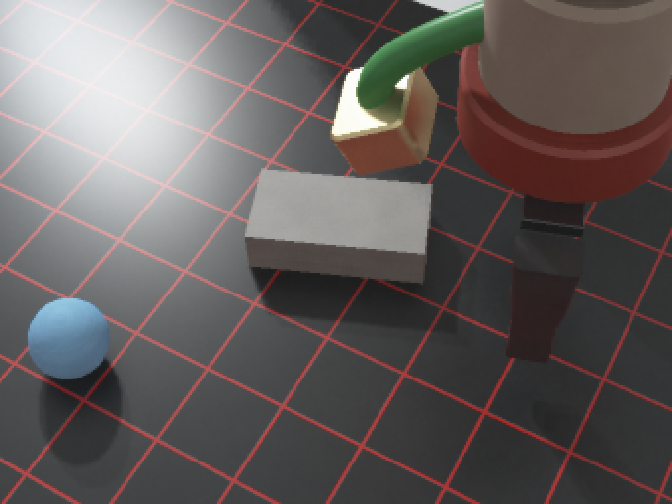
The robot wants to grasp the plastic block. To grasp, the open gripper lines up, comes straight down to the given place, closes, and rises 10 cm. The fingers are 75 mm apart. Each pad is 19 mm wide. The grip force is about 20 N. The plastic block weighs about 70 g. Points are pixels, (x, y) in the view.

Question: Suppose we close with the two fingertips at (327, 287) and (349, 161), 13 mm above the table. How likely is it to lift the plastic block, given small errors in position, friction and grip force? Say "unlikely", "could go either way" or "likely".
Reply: likely
